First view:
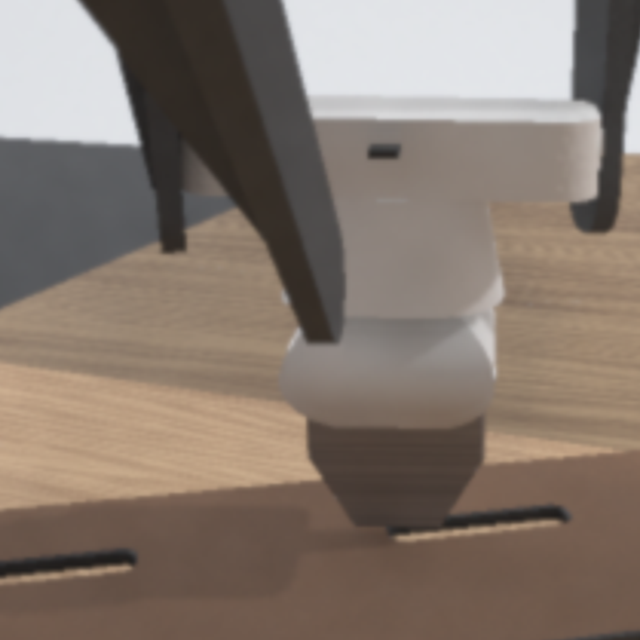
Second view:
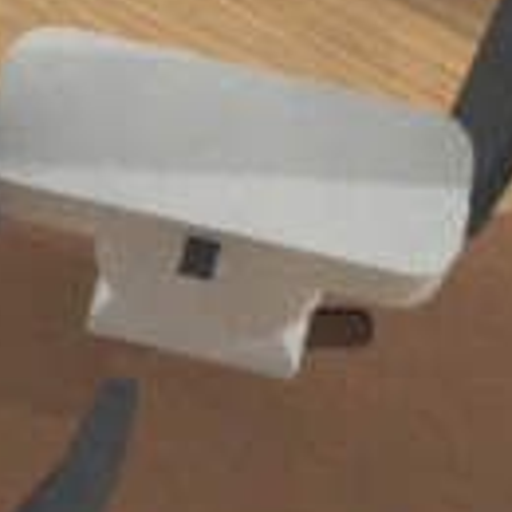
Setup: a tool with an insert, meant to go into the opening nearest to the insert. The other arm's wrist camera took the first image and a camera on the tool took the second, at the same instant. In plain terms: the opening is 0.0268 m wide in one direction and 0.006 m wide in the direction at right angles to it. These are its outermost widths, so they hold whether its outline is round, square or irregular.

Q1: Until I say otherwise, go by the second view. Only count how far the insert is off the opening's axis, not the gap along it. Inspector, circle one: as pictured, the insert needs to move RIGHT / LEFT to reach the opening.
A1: Right

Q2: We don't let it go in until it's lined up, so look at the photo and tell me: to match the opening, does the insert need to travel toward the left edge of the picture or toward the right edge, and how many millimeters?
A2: Toward the right edge, 12.0 mm

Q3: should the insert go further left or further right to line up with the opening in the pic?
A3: further right

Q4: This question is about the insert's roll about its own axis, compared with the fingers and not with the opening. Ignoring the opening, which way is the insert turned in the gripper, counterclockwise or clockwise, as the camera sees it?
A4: It's turned clockwise in the gripper.

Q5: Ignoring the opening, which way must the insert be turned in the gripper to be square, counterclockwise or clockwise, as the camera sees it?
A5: It must be turned counterclockwise in the gripper.

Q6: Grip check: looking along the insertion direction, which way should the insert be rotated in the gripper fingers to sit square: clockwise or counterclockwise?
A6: Counterclockwise

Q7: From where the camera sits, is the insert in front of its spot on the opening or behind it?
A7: in front

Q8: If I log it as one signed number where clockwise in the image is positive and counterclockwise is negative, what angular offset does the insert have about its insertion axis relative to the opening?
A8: 14.4°

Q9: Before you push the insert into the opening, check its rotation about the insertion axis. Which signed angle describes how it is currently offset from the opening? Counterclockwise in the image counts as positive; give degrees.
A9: -14.4°

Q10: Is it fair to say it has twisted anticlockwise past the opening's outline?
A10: No
